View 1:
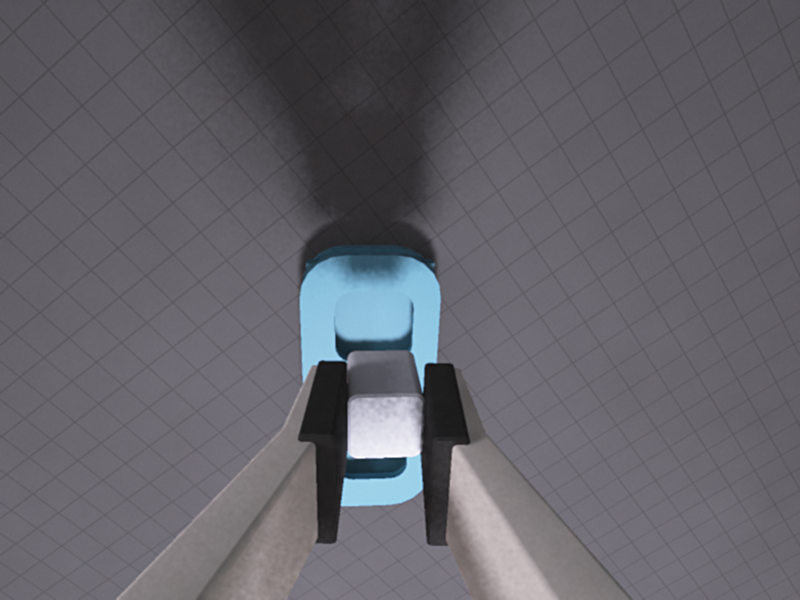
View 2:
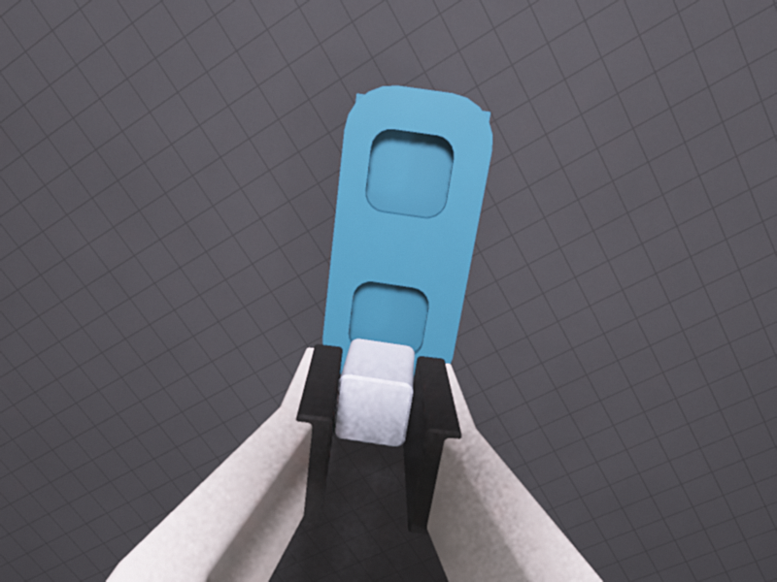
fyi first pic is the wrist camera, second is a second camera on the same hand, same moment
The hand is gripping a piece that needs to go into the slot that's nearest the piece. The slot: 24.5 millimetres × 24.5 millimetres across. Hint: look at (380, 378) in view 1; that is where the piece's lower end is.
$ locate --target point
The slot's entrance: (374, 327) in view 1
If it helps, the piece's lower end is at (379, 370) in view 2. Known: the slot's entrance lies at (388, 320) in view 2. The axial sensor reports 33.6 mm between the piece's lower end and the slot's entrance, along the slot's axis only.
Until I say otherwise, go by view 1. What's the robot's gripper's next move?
It's lined up and straight, so push it straight in.
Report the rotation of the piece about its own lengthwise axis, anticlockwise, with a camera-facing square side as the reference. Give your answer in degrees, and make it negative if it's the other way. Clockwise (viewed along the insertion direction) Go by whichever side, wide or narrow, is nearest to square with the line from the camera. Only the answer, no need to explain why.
-7
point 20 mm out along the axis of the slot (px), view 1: (377, 358)
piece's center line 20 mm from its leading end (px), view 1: (385, 424)
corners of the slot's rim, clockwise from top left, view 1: (334, 291), (414, 291), (411, 361), (335, 362)
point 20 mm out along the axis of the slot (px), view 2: (383, 345)
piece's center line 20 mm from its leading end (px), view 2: (372, 409)
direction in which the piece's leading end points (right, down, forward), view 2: [0.07, -0.32, 0.95]
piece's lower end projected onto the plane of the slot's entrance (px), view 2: (387, 323)
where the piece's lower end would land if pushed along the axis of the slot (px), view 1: (374, 324)
